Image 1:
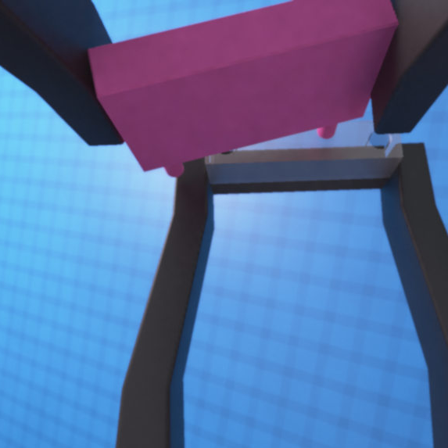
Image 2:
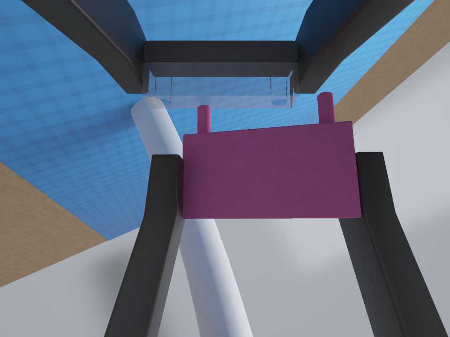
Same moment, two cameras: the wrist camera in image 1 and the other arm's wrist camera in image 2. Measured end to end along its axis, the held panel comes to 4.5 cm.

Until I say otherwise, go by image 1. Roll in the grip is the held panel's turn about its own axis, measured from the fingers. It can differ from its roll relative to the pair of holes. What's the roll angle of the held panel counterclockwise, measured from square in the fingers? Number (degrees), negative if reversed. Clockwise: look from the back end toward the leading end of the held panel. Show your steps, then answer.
Across its leading end, its midline runs from [166, 172] to [334, 129]
Square in the fingers, that would run from [164, 154] to [337, 147]
So it's rolled about 13° counterclockwise
Answer: +13
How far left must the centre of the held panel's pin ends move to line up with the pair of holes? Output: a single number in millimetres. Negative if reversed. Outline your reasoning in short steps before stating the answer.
Leading end at [251, 150], pair of holes at [303, 141]
Gap along the axis ≈ 0.5 mm
Pushed straight in, it lands at [251, 151]
Its miss has a component of 51.0 px left
Scale that way ≈ 3.29 px/mm
Offset = 51.0 / 3.29 = 15.5 mm
Answer: -15.5
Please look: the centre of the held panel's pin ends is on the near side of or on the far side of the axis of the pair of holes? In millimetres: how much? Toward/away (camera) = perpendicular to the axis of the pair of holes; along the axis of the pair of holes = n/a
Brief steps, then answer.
Image 1: leading end at [251, 150], pair of holes at [303, 141]
Image 2: leading end at [261, 100], pair of holes at [220, 102]
Let g be the gap along the axis, d the offset away from image 1's camera, and s the offset to the right in image 1
s ≈ -15.5 mm
In image 1 it looks -5.1 mm out along the axis: 0.52 g + 0.85 d + 0.09 s = -5.1
In image 2 it looks -0.7 mm out along the axis: 0.92 g + 0.39 d - 0.04 s = -0.7
Solving: g = 0.6 mm, d = -4.7 mm
Answer: 4.7 mm to the near side
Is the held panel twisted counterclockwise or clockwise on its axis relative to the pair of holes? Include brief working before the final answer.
Across its leading end, its midline runs from [166, 172] to [334, 129]
Matched to the pair of holes, that would run from [164, 154] to [337, 147]
So it's rolled about 13° counterclockwise
Answer: counterclockwise
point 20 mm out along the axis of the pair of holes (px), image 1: [310, 99]
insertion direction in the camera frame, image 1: [0.00, 0.21, 0.98]
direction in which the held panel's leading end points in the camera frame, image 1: [0.01, 0.20, 0.98]
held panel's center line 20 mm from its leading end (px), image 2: [263, 150]
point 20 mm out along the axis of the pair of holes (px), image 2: [220, 150]
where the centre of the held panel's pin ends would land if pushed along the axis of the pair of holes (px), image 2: [261, 99]
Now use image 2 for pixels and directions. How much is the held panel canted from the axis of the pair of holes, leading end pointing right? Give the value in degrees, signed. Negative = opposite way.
-1
